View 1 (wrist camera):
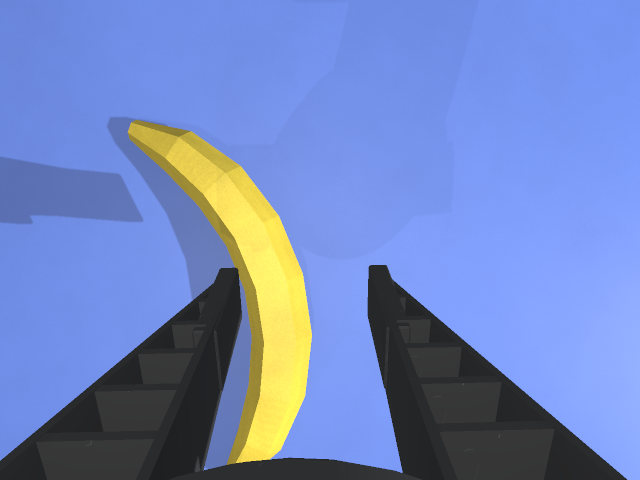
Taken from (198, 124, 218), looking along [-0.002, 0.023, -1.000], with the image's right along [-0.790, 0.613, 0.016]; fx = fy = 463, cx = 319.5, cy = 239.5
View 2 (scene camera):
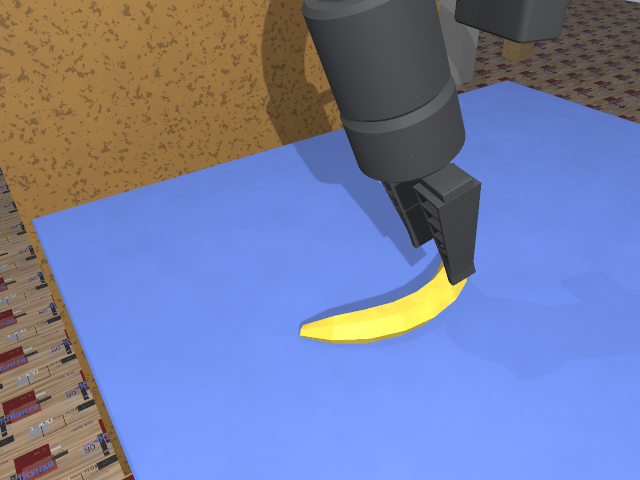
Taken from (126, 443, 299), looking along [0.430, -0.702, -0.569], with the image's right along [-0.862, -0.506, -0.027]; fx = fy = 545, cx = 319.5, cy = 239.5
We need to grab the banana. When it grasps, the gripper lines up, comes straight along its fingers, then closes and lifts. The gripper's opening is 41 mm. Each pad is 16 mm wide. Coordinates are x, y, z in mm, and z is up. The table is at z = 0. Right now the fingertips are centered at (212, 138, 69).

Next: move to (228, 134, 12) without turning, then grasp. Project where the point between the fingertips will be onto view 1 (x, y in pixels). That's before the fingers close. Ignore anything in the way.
(273, 290)

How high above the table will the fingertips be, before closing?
12 mm

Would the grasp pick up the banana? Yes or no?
Yes
